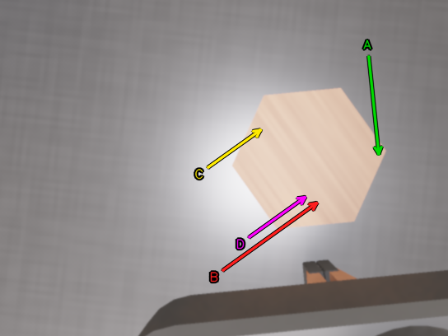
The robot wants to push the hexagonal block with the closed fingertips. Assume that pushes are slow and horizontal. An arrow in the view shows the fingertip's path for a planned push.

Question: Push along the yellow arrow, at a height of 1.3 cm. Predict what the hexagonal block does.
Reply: It slides, and turns clockwise by about 20° (seen from above).
